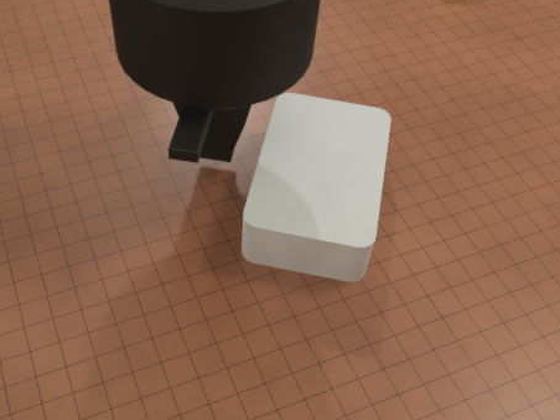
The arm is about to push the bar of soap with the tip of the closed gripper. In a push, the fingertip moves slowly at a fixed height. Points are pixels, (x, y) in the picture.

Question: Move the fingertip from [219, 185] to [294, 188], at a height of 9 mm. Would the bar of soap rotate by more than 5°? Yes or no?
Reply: No
